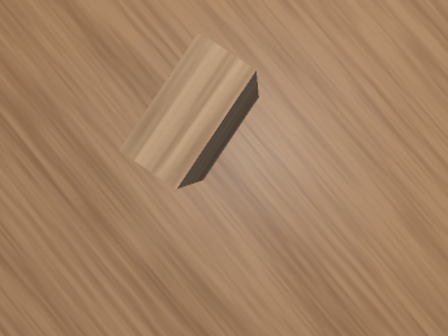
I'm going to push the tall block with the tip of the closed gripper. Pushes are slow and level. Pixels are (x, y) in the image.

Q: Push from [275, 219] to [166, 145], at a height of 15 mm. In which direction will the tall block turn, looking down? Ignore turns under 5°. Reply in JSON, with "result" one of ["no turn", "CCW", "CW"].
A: {"result": "CW"}
